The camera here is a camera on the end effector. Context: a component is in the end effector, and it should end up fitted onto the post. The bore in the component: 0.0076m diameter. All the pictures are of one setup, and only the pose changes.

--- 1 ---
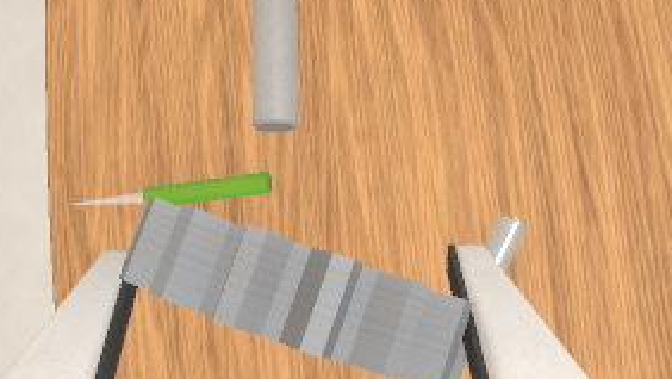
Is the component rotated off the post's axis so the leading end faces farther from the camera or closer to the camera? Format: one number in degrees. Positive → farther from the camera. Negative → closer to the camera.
-1

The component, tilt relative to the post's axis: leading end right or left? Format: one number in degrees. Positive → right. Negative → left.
20

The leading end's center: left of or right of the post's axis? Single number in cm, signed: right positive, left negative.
0.51

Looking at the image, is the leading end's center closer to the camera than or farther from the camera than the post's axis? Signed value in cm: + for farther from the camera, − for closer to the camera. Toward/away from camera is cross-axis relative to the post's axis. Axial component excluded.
-0.32
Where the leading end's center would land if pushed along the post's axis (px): (309, 122)
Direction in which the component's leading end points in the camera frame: [0.33, -0.87, 0.37]
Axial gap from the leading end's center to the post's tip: 2.05 cm

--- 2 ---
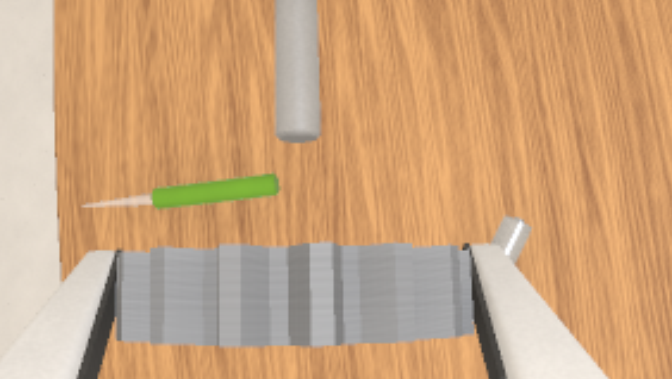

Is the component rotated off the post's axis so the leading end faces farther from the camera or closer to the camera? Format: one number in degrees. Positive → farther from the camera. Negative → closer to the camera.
0

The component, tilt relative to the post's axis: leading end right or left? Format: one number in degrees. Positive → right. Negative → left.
0

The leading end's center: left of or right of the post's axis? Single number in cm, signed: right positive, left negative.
-0.12

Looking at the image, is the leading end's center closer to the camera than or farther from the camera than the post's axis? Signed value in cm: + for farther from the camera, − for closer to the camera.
-0.77
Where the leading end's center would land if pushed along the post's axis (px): (290, 127)
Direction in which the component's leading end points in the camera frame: [-0.02, -0.91, 0.41]
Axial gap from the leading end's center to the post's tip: 1.98 cm

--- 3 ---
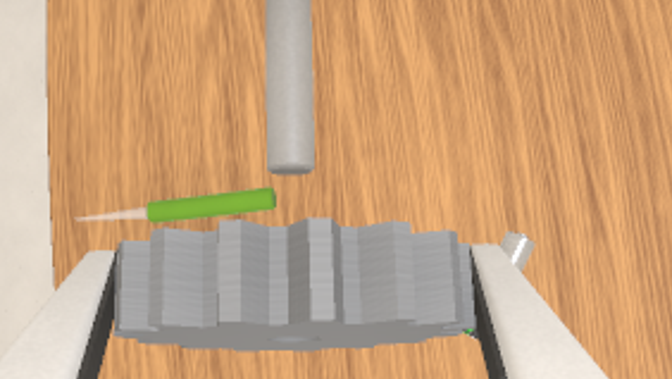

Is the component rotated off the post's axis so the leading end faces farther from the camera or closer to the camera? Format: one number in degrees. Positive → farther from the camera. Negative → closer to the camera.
6

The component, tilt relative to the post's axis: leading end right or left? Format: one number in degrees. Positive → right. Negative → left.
0

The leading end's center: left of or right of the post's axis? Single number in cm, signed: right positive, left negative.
0.00

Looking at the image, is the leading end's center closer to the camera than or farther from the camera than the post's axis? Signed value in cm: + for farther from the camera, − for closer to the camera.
-0.02
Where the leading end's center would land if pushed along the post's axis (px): (290, 171)
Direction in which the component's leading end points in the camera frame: [-0.02, -0.86, 0.50]
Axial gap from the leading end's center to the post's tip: 1.28 cm

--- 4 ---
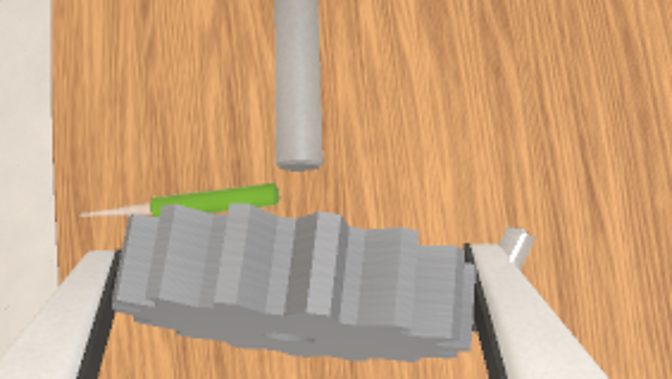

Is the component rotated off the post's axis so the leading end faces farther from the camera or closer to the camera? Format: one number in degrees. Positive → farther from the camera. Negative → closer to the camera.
8

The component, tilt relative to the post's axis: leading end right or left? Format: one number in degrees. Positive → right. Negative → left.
8

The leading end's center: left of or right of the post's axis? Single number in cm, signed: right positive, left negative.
-0.03

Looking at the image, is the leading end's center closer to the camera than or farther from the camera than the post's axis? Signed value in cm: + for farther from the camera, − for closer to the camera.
-0.43
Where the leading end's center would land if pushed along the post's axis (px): (297, 162)
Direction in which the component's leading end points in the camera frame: [0.12, -0.84, 0.53]
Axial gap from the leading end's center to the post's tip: 1.41 cm

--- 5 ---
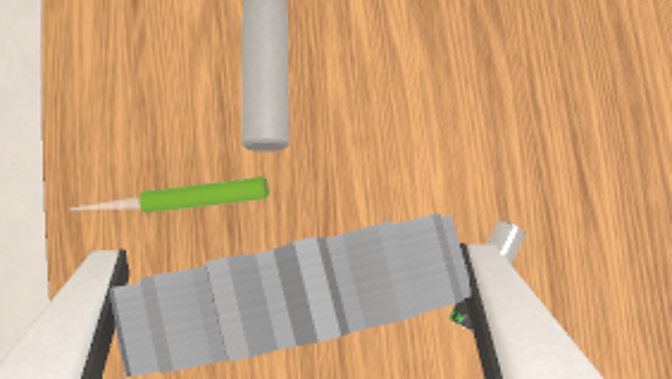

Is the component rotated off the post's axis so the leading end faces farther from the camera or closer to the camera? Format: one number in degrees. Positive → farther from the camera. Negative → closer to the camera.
0

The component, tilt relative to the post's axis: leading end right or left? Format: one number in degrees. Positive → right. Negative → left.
-12

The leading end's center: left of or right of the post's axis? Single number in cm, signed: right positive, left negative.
0.20

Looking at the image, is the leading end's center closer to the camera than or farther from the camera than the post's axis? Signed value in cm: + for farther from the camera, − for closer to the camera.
-0.07
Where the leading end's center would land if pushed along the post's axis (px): (278, 146)
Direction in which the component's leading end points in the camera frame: [-0.23, -0.89, 0.39]
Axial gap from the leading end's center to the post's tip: 1.70 cm

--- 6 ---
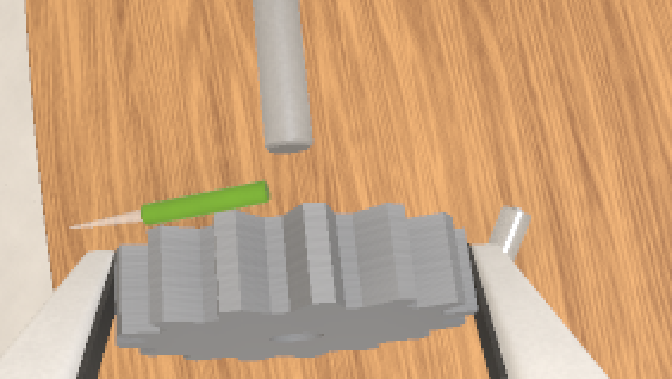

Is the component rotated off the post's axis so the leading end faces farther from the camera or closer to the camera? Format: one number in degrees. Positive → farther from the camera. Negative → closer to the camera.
9

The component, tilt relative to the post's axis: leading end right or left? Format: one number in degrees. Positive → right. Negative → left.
0

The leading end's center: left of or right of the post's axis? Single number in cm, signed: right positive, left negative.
-0.14

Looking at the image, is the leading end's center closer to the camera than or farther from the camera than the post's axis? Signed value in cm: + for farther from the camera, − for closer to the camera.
0.12
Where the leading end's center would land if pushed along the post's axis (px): (279, 151)
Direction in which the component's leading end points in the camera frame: [-0.09, -0.83, 0.55]
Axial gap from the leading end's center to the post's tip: 1.57 cm

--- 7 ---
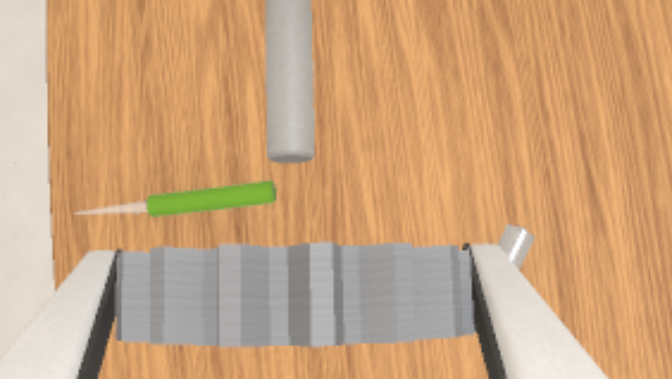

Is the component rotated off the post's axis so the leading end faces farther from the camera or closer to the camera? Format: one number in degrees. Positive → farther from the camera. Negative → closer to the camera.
0

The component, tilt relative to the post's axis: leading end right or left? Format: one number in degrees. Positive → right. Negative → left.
0

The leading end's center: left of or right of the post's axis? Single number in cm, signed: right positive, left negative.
0.00

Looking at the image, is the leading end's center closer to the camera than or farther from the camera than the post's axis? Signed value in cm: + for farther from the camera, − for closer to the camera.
0.00
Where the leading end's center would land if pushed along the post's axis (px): (290, 159)
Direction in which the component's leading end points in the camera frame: [-0.02, -0.91, 0.41]
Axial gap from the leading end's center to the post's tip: 1.49 cm
